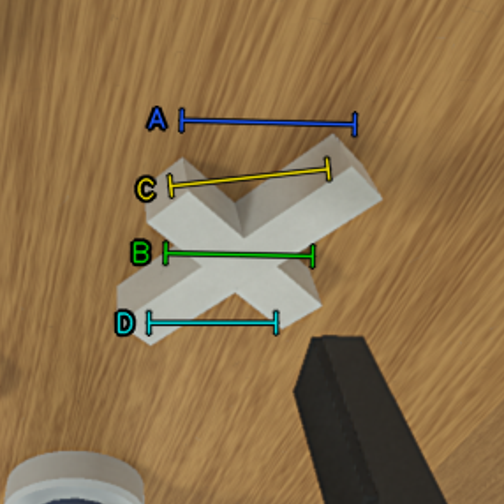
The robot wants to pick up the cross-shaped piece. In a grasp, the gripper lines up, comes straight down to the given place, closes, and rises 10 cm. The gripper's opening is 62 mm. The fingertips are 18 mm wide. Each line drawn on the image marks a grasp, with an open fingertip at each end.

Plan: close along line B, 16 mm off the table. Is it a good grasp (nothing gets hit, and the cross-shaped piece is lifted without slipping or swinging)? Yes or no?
Yes
